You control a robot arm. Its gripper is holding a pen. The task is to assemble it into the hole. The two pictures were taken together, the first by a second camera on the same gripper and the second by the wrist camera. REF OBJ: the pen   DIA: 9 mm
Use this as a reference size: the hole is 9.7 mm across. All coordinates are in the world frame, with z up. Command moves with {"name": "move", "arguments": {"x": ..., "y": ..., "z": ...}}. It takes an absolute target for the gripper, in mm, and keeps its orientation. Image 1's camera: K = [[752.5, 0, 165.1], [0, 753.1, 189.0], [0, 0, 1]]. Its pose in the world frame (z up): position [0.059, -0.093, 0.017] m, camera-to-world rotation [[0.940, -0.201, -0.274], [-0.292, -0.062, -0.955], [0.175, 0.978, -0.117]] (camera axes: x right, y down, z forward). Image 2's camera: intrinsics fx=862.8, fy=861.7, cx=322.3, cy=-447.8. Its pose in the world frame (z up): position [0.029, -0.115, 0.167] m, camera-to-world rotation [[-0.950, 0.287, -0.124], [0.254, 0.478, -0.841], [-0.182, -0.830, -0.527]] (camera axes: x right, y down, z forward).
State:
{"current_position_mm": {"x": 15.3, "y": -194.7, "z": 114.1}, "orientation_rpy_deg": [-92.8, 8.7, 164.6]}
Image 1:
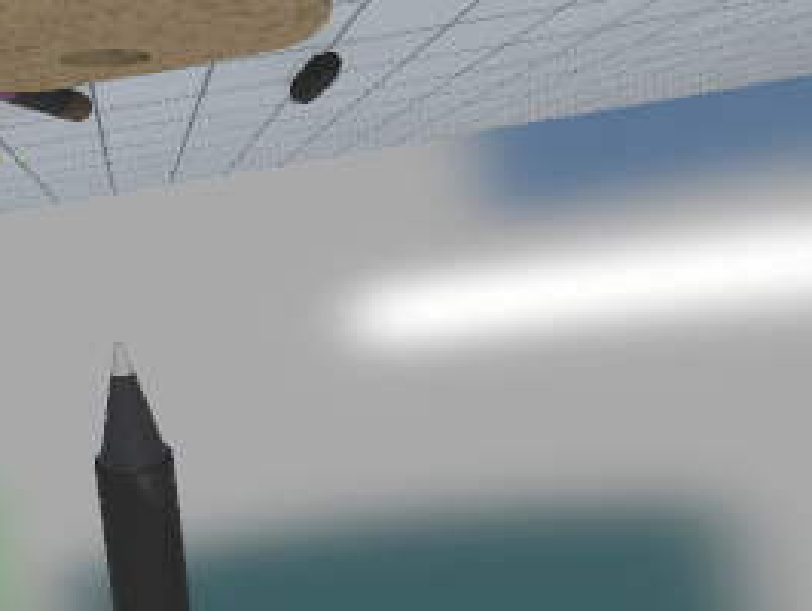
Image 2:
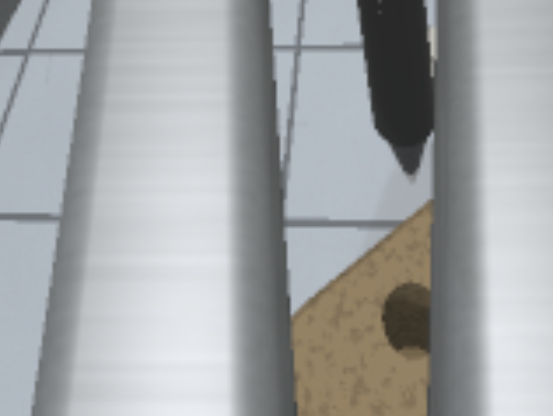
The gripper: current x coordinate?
15.3 mm
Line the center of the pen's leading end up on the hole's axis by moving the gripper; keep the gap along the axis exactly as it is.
{"name": "move", "arguments": {"x": 16.7, "y": -190.7, "z": 114.5}}
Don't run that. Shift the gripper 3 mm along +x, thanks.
{"name": "move", "arguments": {"x": 18.3, "y": -194.7, "z": 114.1}}
